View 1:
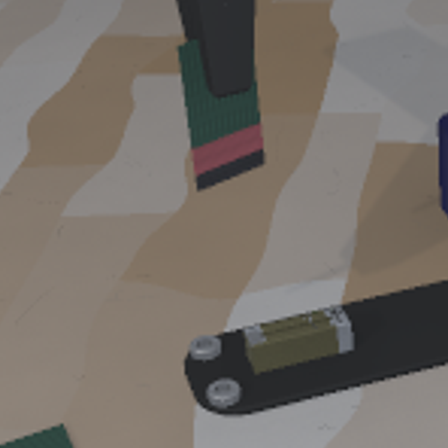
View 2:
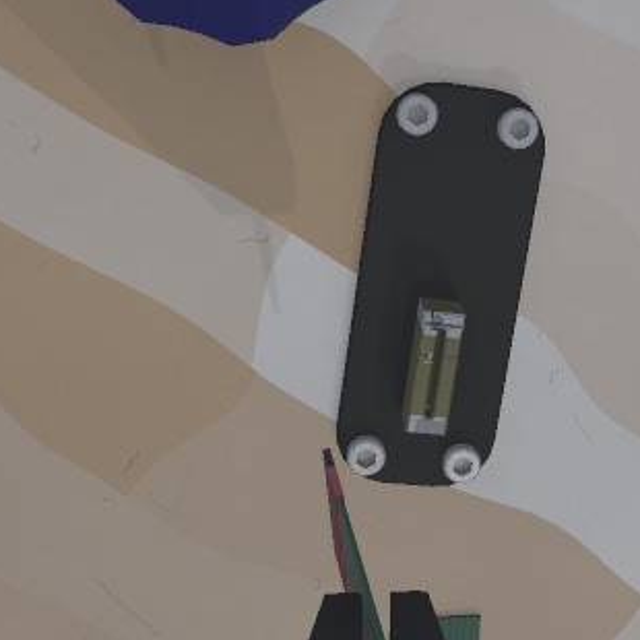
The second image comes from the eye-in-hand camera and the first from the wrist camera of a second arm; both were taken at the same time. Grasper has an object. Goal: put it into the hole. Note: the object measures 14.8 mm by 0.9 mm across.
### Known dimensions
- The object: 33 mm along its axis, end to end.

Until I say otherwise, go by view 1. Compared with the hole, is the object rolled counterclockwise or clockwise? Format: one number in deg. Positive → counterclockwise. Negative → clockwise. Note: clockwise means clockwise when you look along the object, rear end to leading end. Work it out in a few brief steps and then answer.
Across its leading end, its midline runs from (198,190) to (264,163)
Matched to the hole, that would run from (195,185) to (267,167)
So it's rolled about 14° counterclockwise
=> 14

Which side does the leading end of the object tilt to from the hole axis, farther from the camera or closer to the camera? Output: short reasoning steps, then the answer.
If it were straight, the object would be seen about 63° from end-on
It's seen about 53° from end-on
Its rear end leans 63 - 53 = 10° closer to the camera, so its leading end points farther from the camera
=> farther

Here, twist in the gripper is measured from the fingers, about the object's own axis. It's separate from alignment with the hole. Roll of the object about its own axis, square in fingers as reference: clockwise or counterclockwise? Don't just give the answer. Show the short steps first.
Across its leading end, its midline runs from (198,190) to (264,163)
Square in the fingers, that would run from (196,188) to (265,164)
So it's rolled about 5° counterclockwise
=> counterclockwise

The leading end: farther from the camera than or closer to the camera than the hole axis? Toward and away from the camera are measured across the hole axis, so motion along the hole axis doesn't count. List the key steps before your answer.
View 1: leading end at (231,176), hole at (297,325)
View 2: leading end at (332,500), hole at (435,374)
Let g be the gap along the axis, d the offset away from view 1's camera, and s the offset to the right in view 1
s ≈ -9.5 mm
In view 1 it looks 30.3 mm out along the axis: 0.83 g + 0.56 d + 0.01 s = 30.3
In view 2 it looks -16.9 mm across the axis (right is positive): -0.81 d + 0.58 s = -16.9
Solving: g = 27.1 mm, d = 14.1 mm
=> farther

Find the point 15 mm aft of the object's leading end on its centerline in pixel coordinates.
(223,113)

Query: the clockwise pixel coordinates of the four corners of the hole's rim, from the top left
(259,332), (332,314), (334,318), (261,335)

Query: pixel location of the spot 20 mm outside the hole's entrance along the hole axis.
(287,238)

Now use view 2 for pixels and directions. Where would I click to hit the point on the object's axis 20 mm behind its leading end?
(363,615)

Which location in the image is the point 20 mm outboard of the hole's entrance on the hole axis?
(452,434)

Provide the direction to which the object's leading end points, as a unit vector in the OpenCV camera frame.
[-0.27, -0.22, 0.94]

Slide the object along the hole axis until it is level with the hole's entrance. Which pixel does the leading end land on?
(332,404)

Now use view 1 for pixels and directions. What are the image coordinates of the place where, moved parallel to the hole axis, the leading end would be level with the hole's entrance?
(246,293)
